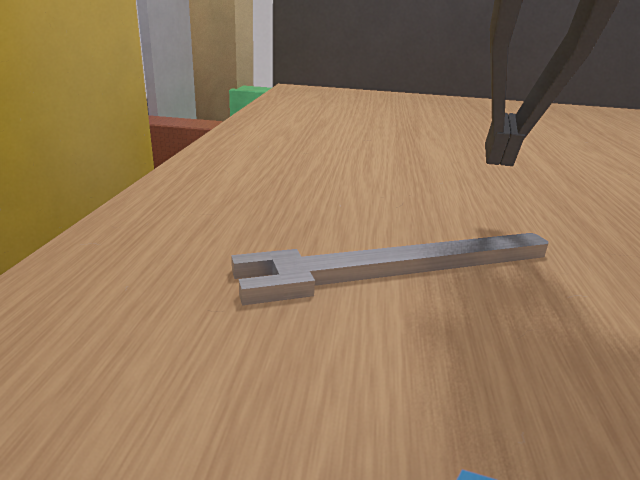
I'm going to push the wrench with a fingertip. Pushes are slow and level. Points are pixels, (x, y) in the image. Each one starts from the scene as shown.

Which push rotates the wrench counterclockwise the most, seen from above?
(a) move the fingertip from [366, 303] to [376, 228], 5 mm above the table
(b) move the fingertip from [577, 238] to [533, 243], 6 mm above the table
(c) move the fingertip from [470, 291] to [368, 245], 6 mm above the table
(c)

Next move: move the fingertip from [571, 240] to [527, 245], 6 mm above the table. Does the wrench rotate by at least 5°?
No.

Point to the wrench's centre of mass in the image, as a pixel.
[389, 261]

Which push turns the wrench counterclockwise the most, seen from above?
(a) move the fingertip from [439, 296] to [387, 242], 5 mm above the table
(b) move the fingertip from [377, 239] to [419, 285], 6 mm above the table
(a)
